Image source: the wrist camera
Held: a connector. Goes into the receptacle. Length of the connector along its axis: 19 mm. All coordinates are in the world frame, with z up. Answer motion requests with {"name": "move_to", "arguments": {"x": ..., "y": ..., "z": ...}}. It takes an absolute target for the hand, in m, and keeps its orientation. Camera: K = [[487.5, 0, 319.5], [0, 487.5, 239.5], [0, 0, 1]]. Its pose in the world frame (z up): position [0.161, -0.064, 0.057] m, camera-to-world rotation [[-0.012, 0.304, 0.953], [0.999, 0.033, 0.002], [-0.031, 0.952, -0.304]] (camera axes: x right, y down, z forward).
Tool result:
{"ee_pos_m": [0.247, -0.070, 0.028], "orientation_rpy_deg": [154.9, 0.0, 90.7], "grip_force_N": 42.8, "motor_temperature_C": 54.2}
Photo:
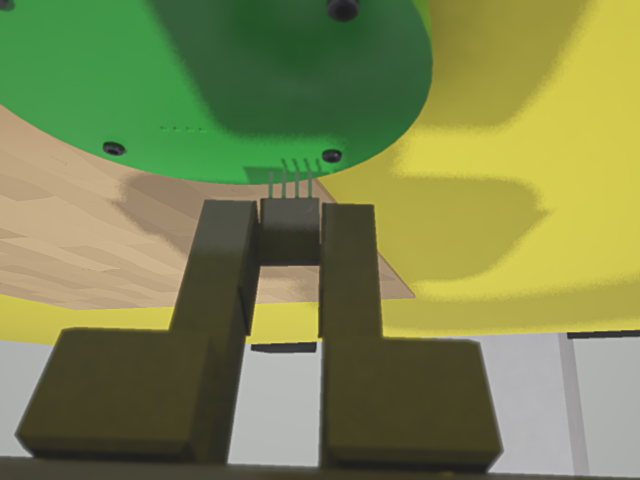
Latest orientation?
[154.9, 0.0, 90.7]
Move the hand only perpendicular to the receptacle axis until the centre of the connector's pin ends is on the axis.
{"name": "move_to", "arguments": {"x": 0.247, "y": -0.092, "z": 0.028}}
